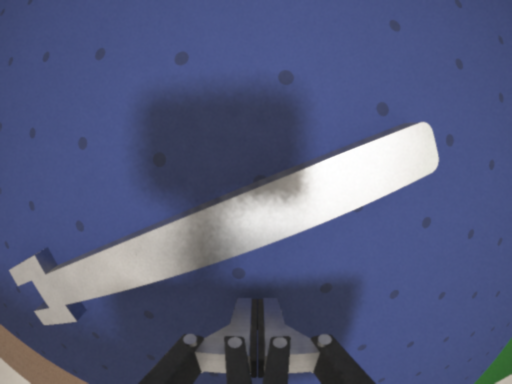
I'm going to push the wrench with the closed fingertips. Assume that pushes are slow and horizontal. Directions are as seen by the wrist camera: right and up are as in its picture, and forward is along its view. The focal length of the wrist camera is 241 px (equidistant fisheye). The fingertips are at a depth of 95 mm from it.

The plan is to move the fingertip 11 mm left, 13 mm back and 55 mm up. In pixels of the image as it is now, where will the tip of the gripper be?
[225, 178]

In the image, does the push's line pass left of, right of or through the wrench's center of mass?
Right of it

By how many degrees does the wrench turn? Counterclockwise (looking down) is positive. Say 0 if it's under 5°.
18

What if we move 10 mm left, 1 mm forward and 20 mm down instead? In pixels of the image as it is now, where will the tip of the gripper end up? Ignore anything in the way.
[235, 344]

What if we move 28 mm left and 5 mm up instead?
[191, 296]
